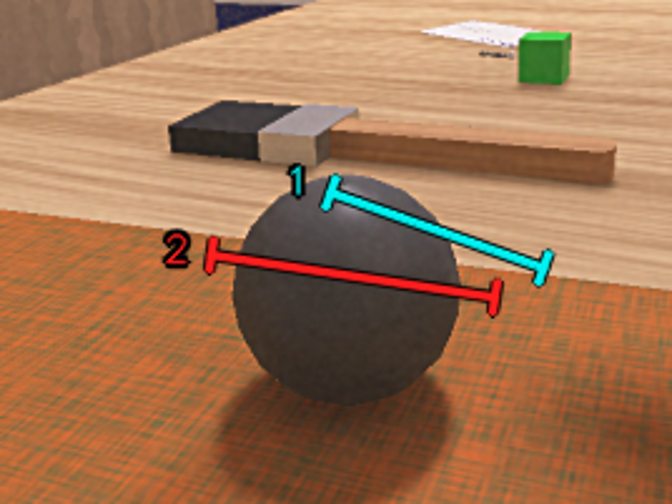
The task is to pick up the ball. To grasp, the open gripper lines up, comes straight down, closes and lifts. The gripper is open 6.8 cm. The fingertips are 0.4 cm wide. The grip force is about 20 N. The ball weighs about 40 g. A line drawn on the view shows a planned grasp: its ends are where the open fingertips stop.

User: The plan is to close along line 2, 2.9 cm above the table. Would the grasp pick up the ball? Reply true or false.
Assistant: true
